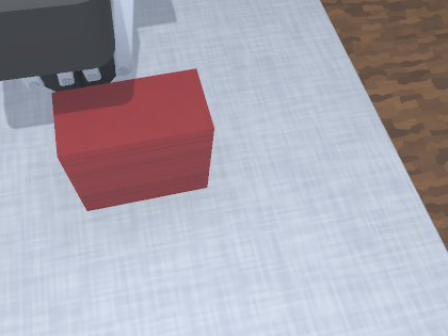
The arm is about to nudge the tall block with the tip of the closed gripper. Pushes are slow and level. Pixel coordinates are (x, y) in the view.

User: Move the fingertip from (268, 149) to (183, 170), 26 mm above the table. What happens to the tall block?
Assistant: It slides, and turns clockwise by about 10° (seen from above).
